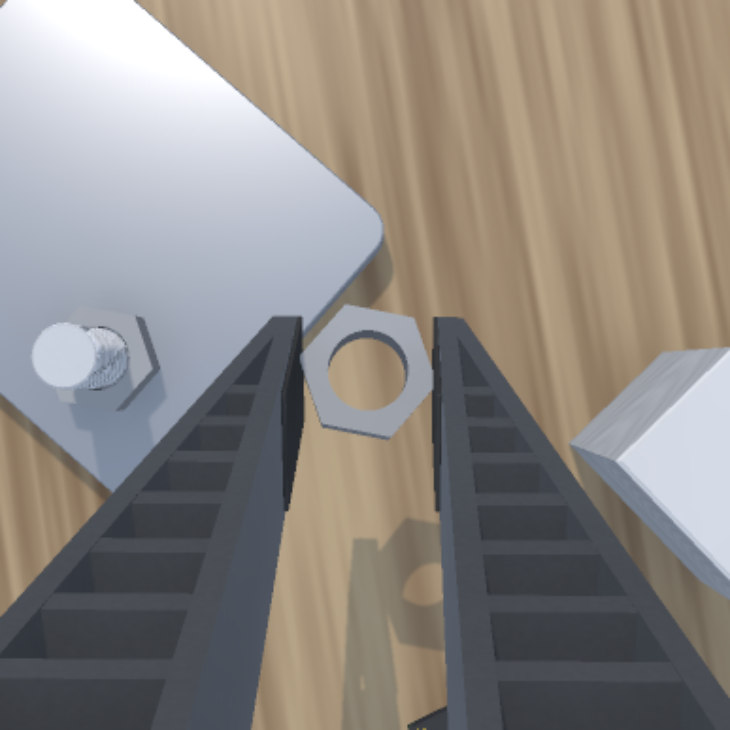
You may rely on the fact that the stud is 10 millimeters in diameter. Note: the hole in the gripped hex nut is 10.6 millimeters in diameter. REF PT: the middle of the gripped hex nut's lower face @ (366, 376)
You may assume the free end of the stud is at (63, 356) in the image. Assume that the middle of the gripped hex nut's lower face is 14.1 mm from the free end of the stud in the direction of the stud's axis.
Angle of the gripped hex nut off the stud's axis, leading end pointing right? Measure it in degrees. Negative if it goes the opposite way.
-2
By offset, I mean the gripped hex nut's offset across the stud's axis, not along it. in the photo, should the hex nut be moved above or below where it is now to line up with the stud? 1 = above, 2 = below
1
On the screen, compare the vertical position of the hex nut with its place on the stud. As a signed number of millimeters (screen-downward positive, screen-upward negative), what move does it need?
-2.9 mm
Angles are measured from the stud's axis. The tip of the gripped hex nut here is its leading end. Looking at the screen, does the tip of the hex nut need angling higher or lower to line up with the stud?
Higher
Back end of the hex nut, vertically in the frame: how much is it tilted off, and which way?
6°, up
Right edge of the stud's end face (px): (96, 356)
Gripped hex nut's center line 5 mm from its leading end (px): (367, 372)
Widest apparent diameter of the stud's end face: 66 px
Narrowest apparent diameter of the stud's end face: 64 px
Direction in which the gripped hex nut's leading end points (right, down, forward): [-0.06, 0.17, 0.98]
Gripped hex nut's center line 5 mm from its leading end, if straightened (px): (366, 376)
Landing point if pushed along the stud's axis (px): (367, 376)
